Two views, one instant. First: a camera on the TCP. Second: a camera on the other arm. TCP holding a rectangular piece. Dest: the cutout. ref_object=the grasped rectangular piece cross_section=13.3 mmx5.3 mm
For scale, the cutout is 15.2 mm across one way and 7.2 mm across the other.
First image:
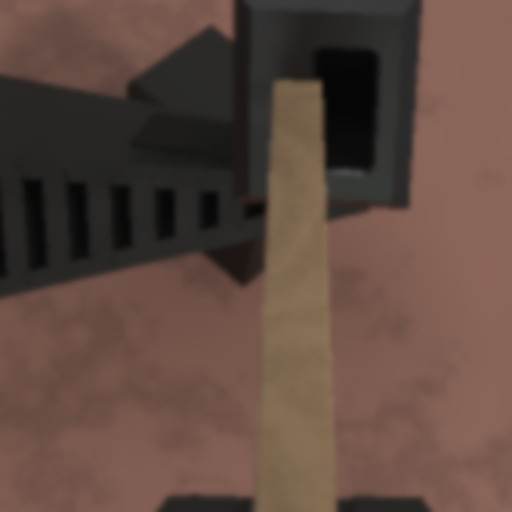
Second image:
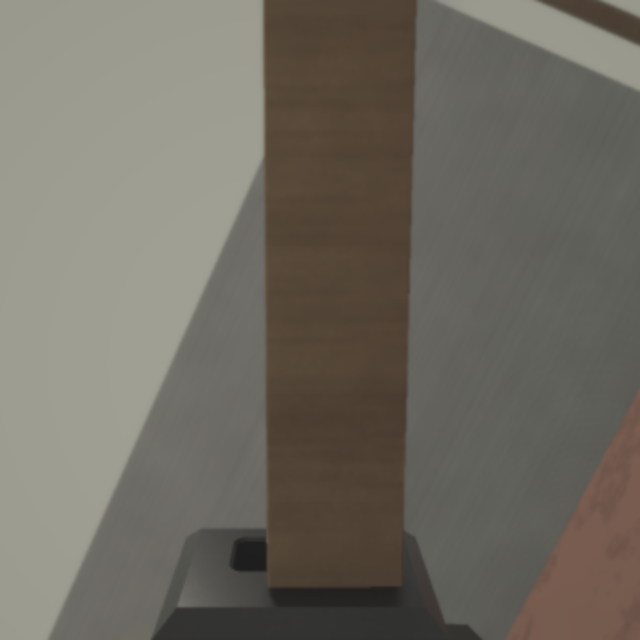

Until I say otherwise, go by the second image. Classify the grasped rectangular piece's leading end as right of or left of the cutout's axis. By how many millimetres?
3.0 mm right
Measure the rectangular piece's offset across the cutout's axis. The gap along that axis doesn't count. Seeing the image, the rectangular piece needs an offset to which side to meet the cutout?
The left
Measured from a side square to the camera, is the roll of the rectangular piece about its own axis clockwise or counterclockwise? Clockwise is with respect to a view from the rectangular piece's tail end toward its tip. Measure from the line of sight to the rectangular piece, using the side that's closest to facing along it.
Counterclockwise
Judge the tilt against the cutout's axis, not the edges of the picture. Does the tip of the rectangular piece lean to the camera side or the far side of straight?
It leans to the camera side, by 3°.
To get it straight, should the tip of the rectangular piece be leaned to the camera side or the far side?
Lean it 3° to the far side.
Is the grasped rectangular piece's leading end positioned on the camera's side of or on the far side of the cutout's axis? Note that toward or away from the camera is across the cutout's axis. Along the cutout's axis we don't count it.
Camera's side
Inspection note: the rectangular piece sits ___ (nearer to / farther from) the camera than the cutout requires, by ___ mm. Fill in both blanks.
Nearer to, 5.0 mm
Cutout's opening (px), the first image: (343, 112)
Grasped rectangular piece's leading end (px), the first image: (296, 134)
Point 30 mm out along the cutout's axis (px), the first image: (333, 256)
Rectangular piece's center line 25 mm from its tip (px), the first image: (296, 254)
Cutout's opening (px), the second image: (304, 553)
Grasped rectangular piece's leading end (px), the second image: (333, 574)
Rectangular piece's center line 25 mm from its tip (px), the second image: (335, 330)
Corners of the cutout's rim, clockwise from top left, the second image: (237, 538), (371, 538), (377, 569), (231, 569)
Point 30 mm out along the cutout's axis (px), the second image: (304, 277)
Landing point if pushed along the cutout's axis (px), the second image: (333, 577)
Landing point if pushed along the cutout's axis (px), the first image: (297, 133)
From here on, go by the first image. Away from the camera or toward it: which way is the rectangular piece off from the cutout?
away
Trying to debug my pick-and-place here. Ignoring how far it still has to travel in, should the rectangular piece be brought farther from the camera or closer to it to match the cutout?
Closer
